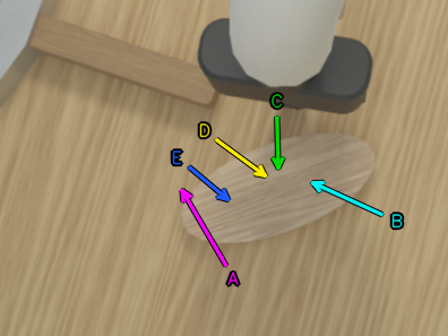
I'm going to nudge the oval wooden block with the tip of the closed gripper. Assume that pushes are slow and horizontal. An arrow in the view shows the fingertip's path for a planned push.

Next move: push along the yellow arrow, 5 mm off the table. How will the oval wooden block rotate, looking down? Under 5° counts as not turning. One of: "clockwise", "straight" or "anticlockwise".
straight

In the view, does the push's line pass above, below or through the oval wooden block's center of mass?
Through it

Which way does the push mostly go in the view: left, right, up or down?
right
